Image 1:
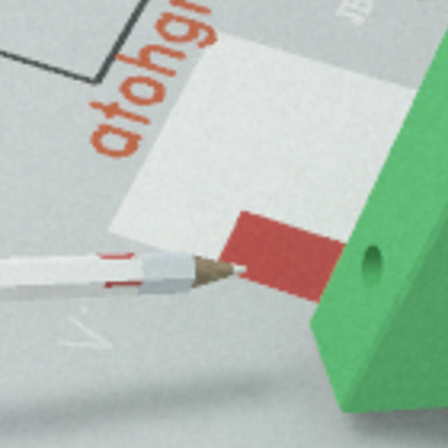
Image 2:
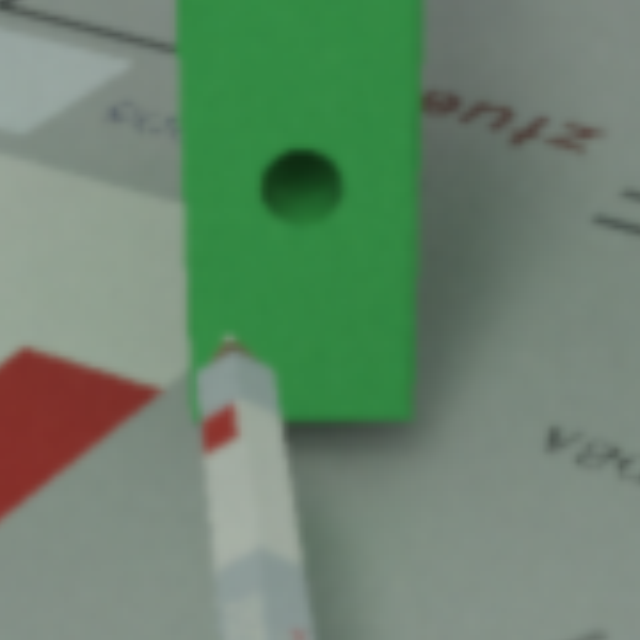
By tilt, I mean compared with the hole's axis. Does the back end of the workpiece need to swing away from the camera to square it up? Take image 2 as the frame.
Yes

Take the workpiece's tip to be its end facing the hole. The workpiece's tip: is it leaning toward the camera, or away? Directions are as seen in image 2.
away

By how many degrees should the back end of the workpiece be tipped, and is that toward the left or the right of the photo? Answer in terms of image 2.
4°, toward the left.

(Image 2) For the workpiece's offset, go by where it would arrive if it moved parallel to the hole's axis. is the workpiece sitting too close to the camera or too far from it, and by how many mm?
too far from the camera, 5.5 mm

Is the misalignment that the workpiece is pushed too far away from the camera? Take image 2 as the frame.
Yes

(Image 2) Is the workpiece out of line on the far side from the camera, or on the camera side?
On the far side from the camera, 5.5 mm.

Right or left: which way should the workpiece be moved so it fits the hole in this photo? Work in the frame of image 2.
right

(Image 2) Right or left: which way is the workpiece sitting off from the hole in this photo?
left

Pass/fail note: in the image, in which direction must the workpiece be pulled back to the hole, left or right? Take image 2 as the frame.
Right
